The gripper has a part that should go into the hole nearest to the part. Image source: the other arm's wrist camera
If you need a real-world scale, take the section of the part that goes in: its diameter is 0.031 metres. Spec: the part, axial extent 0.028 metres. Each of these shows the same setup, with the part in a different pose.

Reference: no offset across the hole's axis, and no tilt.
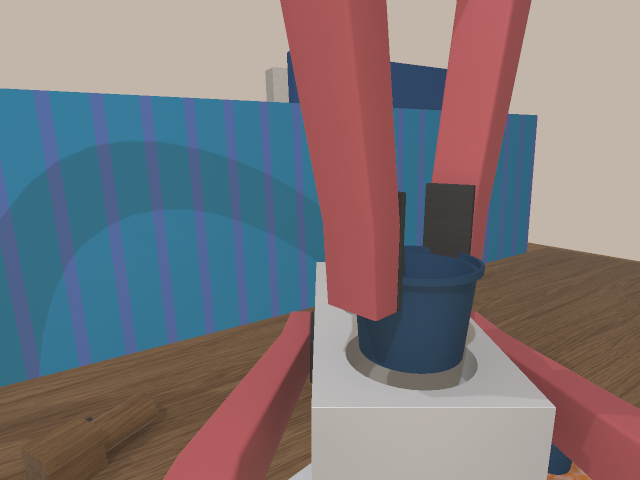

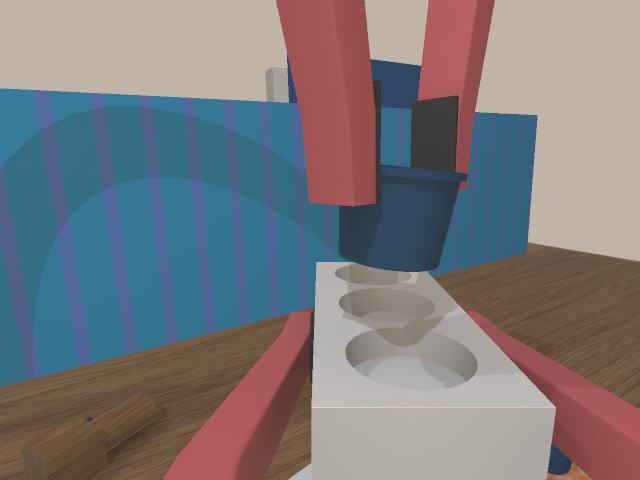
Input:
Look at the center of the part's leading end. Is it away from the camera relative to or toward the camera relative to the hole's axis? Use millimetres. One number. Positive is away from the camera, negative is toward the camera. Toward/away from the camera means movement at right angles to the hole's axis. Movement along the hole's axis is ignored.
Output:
6.5
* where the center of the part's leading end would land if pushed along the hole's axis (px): (384, 342)
